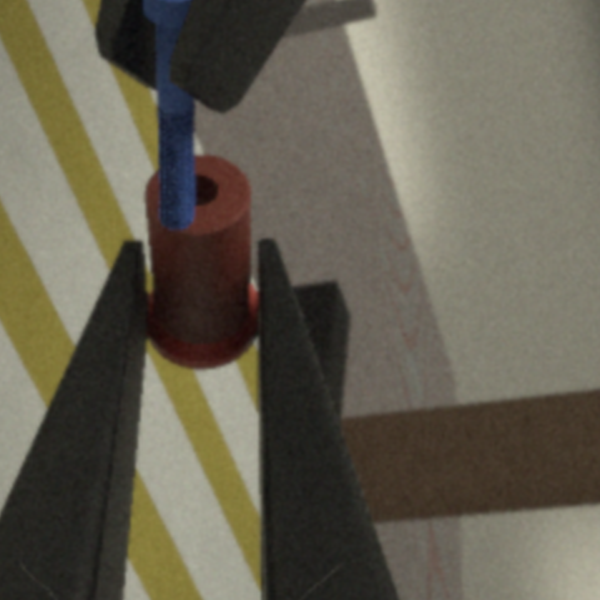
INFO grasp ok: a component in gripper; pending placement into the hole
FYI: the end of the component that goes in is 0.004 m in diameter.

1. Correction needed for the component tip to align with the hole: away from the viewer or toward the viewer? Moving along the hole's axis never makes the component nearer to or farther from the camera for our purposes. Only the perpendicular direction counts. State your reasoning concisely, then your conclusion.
Tip at (177, 217), hole at (197, 190)
Gap along the axis ≈ 0.2 mm
Pushed straight in, it lands at (177, 219)
Its miss has a component of 27.6 px toward the viewer
Scale that way ≈ 6.58 px/mm
Offset = 27.6 / 6.58 = 4.2 mm
So: away
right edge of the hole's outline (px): (218, 189)
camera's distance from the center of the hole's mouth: 12.2 cm
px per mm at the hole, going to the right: 8.5
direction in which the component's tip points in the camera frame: [-0.04, 0.78, 0.62]
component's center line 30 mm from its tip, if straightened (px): (164, 10)
